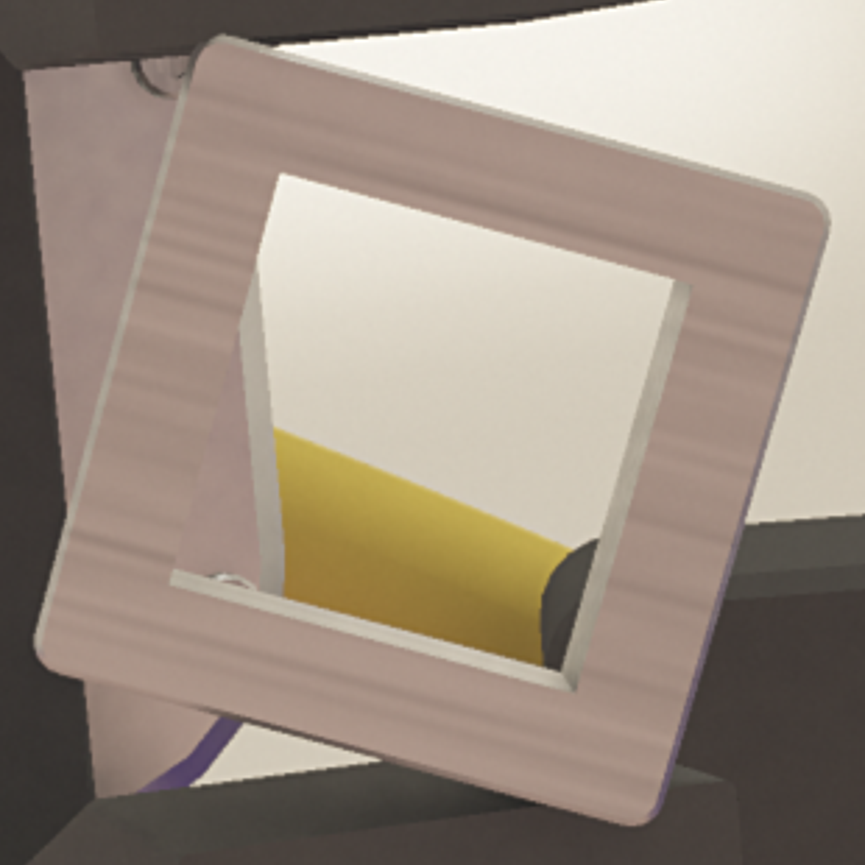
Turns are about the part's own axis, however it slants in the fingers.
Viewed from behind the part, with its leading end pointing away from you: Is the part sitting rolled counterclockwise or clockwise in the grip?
counterclockwise
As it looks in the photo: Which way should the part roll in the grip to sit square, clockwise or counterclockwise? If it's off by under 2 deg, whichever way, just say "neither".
counterclockwise
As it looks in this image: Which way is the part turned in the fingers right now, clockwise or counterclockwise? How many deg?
clockwise, 20.6 deg
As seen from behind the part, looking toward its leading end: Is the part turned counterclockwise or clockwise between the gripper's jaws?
counterclockwise
